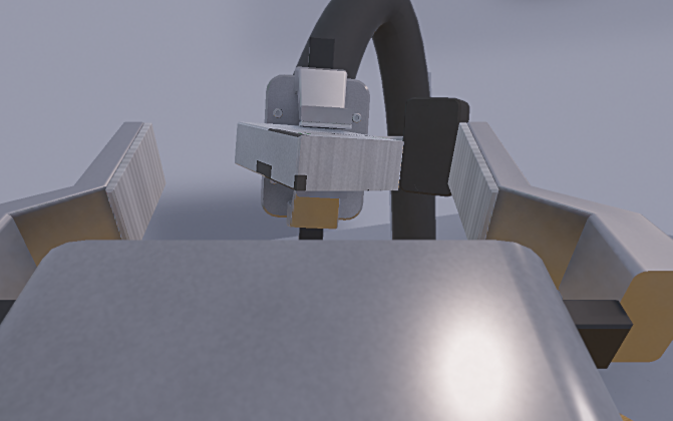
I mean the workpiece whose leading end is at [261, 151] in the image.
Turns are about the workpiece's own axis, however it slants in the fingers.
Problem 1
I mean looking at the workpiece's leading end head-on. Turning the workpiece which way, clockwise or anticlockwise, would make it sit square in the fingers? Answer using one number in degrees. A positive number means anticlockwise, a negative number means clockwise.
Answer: 4
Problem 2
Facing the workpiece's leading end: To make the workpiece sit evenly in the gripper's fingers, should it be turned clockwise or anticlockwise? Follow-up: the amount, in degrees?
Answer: anticlockwise, 4°
